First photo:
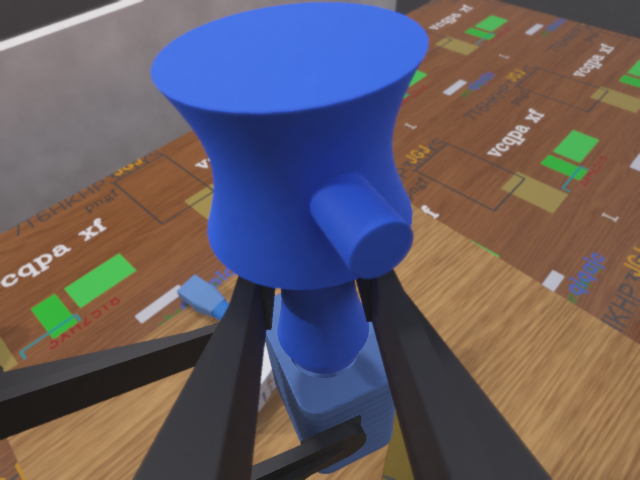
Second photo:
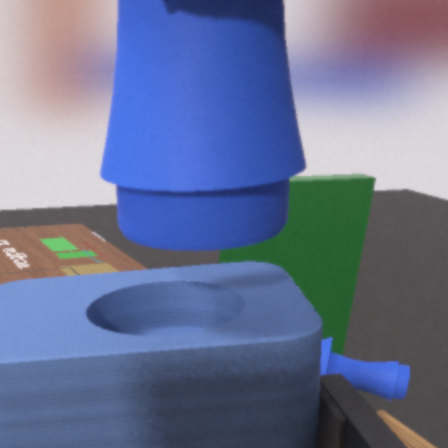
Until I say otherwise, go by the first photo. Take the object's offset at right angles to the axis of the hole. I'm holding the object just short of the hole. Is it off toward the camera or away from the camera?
It's off toward the camera.

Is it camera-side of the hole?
Yes.

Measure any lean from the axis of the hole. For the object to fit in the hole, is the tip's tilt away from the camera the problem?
Yes

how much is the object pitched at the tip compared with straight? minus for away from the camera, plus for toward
-2°

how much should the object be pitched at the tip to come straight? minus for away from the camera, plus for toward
+2°
